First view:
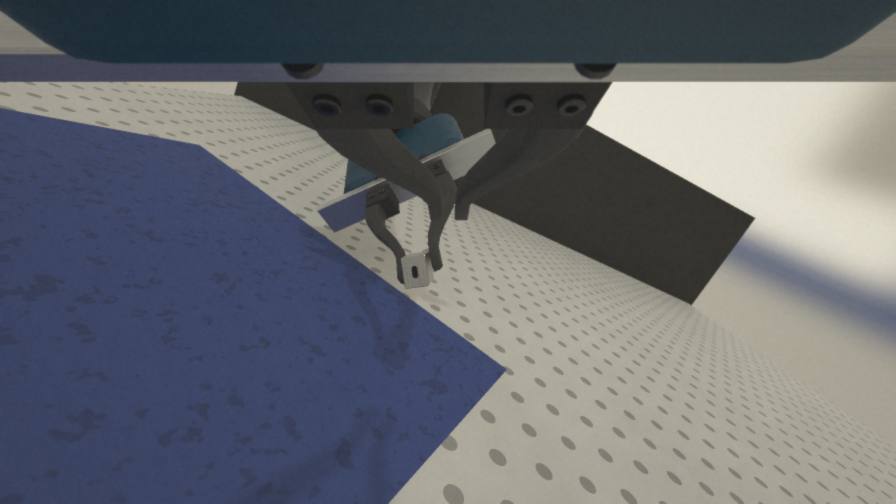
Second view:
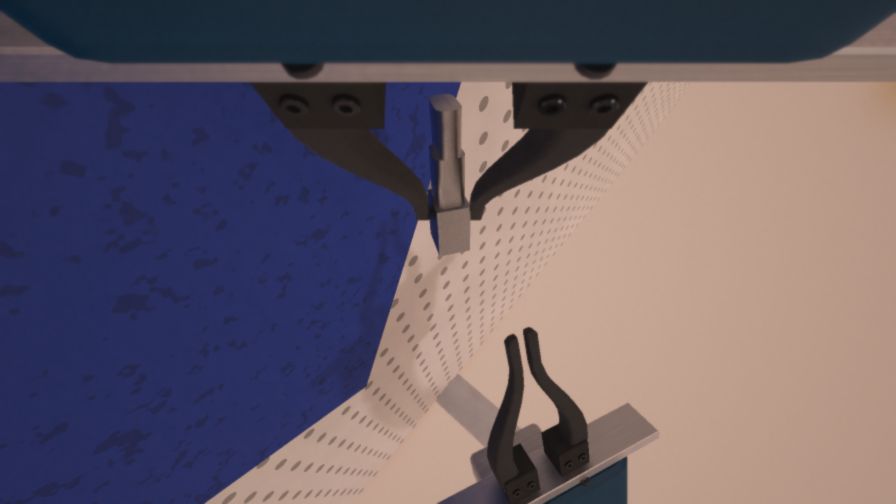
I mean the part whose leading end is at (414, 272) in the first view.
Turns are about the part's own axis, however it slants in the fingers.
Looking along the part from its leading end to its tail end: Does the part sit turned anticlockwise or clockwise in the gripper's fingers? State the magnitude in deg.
Clockwise, 15°
